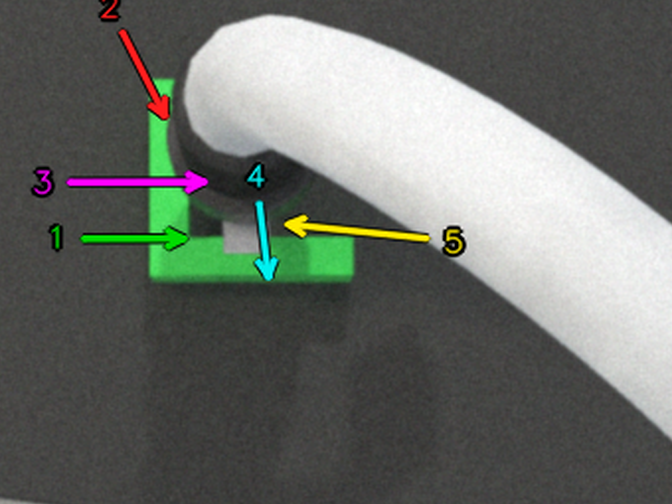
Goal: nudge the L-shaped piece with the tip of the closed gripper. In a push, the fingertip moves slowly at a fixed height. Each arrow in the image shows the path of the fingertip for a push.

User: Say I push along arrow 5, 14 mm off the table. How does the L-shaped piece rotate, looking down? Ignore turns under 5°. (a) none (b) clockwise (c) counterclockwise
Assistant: a
